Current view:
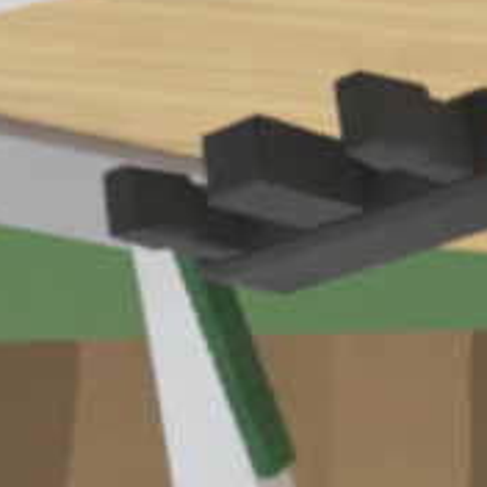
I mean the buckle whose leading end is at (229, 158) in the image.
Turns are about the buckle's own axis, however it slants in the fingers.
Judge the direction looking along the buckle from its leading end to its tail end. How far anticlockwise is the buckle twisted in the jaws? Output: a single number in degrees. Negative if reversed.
5
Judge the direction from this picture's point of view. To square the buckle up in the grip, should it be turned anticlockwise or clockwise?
Clockwise
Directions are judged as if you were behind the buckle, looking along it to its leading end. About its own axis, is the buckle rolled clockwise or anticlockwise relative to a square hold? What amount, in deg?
Clockwise, 5°
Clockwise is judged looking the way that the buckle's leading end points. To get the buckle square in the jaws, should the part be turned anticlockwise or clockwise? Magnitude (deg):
Anticlockwise, 5°
